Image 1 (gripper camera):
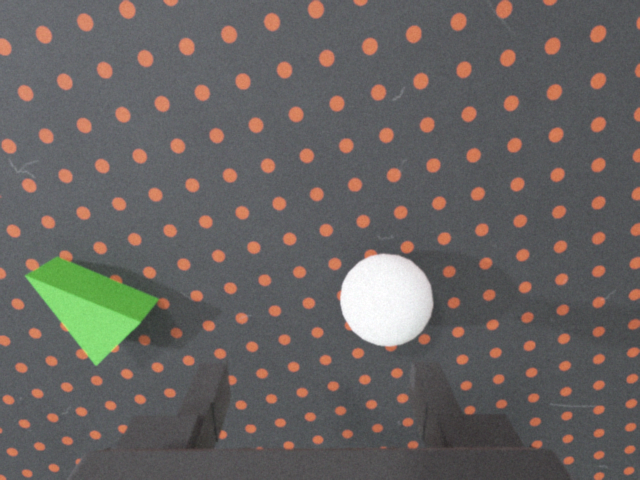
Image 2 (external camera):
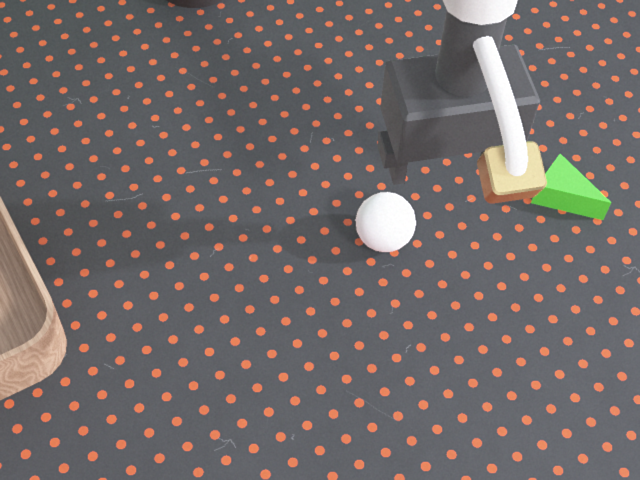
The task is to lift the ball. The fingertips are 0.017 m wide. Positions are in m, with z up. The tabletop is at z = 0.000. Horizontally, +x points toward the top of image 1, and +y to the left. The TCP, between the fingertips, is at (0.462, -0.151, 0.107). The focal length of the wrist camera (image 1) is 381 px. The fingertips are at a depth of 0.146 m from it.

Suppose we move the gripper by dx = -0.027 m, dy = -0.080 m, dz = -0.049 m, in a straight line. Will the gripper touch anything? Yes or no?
No
